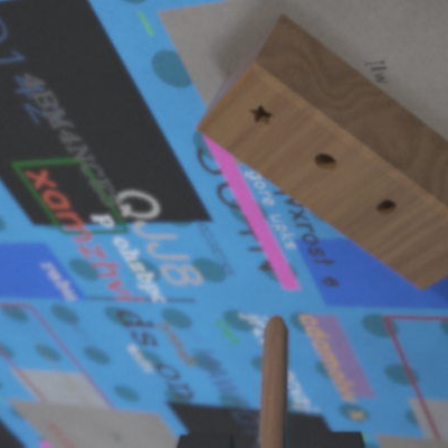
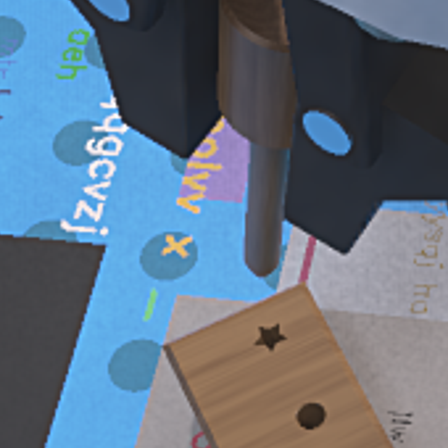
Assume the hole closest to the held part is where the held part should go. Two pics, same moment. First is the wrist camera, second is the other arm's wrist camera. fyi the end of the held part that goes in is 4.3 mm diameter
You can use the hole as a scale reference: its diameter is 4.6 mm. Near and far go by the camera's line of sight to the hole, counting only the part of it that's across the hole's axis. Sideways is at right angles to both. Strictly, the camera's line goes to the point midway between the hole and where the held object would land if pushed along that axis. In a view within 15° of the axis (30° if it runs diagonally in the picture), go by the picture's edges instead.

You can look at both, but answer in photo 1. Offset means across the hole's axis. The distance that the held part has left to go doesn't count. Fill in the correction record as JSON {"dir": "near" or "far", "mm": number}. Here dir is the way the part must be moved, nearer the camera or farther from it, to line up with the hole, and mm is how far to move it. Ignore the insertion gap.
{"dir": "far", "mm": 2.9}
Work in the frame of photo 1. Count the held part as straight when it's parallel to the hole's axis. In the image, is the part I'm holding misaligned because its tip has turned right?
No
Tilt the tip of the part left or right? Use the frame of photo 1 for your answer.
Right
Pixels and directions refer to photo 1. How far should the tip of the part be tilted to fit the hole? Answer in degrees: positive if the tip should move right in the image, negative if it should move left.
+15°
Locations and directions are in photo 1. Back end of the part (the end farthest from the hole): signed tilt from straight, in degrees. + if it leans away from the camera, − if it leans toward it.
-11°
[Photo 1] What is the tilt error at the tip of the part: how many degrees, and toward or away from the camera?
11° away from the camera
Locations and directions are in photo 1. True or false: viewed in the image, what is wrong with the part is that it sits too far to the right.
True
